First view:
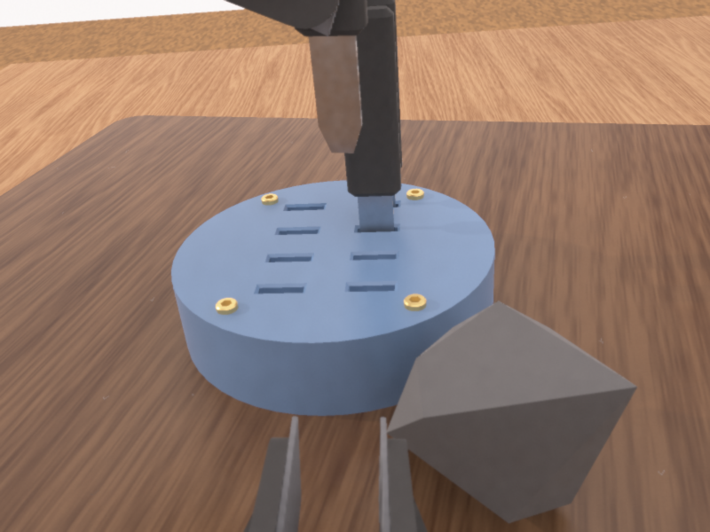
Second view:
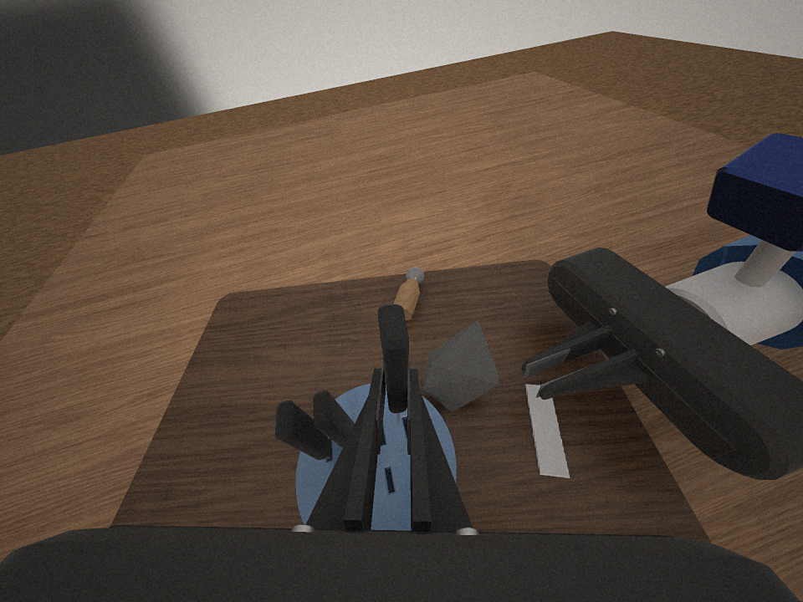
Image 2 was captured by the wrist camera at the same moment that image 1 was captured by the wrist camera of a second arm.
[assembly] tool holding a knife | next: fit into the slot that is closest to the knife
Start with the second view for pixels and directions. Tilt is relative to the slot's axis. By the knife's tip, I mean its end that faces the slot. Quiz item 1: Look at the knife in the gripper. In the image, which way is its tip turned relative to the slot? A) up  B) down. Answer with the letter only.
B
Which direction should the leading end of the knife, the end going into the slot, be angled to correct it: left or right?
right
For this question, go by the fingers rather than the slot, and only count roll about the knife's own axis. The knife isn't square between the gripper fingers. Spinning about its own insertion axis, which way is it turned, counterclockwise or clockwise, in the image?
counterclockwise
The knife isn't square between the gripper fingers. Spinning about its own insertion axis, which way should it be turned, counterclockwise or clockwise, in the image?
clockwise
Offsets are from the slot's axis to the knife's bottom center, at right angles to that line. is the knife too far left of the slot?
yes
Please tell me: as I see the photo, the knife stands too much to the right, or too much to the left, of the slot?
Too much to the left
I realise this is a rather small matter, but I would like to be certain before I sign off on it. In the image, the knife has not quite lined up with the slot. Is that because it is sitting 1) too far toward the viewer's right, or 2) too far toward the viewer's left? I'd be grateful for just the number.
2
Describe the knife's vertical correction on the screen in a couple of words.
Move it up
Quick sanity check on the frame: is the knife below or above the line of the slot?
Below
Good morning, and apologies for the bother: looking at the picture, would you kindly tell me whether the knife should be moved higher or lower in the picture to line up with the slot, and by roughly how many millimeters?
Higher, by 6 mm
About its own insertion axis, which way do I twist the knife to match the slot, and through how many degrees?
Counterclockwise, through 5 degrees.
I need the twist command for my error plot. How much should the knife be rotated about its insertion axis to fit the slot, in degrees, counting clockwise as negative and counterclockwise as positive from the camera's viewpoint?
5°
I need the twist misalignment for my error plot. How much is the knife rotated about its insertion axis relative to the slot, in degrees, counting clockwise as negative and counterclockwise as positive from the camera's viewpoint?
-5°
